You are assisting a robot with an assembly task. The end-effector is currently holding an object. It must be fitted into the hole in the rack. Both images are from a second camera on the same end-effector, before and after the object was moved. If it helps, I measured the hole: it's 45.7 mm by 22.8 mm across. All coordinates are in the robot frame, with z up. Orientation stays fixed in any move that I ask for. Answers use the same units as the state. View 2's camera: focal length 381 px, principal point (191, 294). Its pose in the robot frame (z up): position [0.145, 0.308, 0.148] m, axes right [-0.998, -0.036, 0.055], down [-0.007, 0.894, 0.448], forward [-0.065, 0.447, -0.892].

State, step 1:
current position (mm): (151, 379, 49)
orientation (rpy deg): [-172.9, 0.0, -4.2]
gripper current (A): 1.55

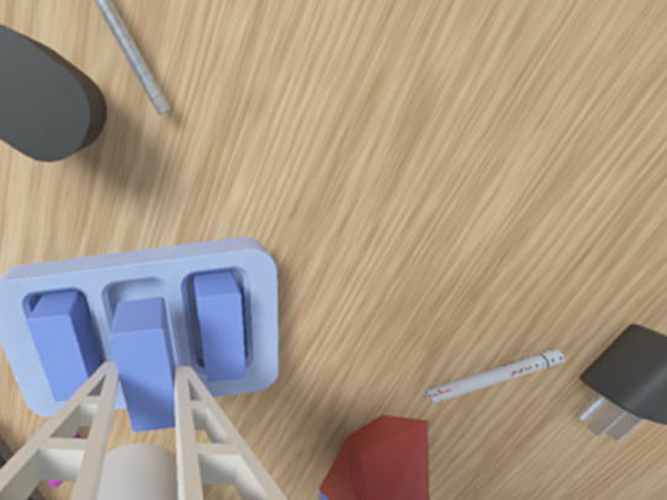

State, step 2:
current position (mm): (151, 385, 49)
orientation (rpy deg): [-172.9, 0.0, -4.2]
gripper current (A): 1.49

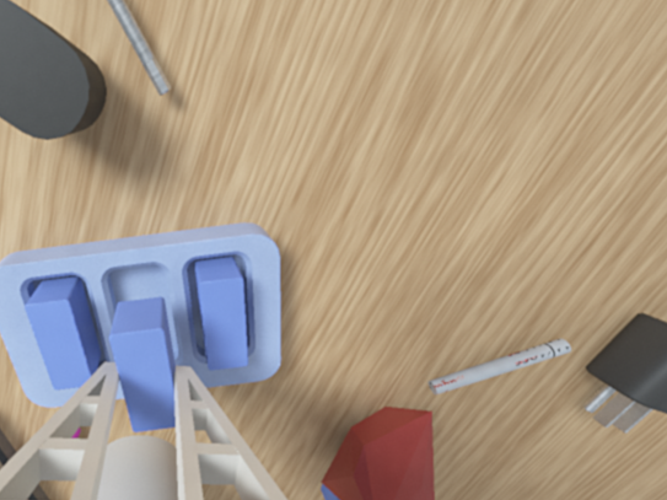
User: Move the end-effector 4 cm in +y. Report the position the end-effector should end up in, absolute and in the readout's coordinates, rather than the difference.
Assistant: (151, 425, 49)
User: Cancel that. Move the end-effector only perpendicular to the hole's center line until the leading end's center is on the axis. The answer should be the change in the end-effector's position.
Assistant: (3, 1, 0)
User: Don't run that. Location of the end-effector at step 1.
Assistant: (151, 379, 49)
